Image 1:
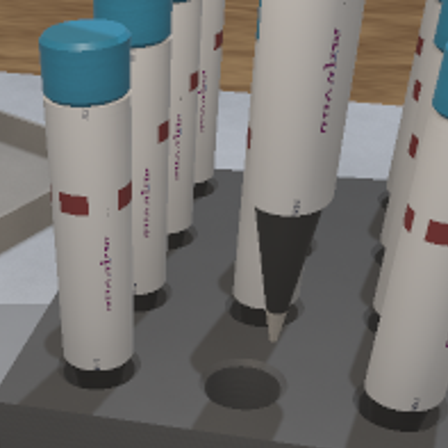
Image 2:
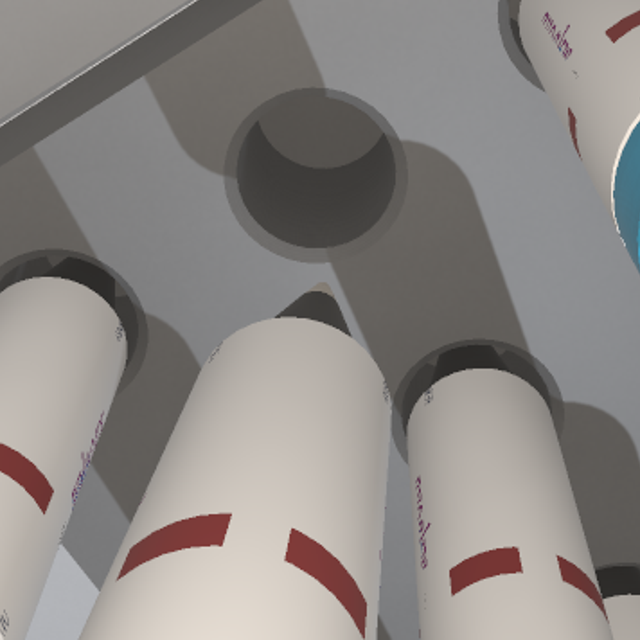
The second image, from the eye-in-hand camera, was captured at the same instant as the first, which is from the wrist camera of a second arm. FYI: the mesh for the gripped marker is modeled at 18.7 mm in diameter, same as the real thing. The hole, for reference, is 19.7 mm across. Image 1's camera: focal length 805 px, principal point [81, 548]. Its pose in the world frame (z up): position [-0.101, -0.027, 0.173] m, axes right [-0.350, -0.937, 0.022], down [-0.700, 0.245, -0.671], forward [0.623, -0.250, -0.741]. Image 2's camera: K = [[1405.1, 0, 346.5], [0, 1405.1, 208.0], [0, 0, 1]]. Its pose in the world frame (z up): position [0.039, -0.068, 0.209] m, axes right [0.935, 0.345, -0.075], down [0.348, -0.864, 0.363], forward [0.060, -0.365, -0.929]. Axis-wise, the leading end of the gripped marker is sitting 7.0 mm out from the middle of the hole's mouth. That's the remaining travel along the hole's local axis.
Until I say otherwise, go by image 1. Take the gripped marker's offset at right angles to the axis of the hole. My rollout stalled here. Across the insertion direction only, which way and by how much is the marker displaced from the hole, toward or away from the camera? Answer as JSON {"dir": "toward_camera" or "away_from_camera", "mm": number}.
{"dir": "away_from_camera", "mm": 10}
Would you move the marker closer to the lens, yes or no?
Yes
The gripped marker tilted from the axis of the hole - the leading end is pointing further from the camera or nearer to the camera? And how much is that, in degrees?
6° further
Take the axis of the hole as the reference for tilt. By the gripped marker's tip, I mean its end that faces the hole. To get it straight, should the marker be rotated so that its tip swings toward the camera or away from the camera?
Toward the camera
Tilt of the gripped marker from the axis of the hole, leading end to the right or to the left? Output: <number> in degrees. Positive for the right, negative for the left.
1
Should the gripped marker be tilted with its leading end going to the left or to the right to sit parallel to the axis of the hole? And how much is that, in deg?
1° left
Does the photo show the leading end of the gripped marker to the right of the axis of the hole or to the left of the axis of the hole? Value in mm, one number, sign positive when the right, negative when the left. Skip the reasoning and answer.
6
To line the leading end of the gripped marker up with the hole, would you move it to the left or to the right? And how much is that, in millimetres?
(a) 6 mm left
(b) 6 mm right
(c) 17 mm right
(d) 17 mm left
a
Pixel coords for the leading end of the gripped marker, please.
[273, 339]
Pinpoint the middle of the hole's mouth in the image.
[242, 383]
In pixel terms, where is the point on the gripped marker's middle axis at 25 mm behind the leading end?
[283, 253]
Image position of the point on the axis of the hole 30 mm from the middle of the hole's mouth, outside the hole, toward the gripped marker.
[254, 274]
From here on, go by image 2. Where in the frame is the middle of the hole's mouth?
[315, 177]
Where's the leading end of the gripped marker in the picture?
[322, 289]
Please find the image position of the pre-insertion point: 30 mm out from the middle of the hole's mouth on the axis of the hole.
[307, 266]
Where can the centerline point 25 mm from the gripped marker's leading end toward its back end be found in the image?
[305, 359]
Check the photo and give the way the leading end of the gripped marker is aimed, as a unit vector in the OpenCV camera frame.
[0.06, -0.23, 0.97]
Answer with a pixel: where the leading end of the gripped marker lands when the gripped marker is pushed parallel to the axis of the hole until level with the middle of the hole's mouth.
[324, 268]
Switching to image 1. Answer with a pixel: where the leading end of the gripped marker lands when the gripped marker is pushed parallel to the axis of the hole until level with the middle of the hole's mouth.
[270, 363]
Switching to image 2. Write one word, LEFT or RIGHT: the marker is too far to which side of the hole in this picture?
RIGHT
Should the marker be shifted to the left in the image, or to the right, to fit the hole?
It should be shifted to the left.
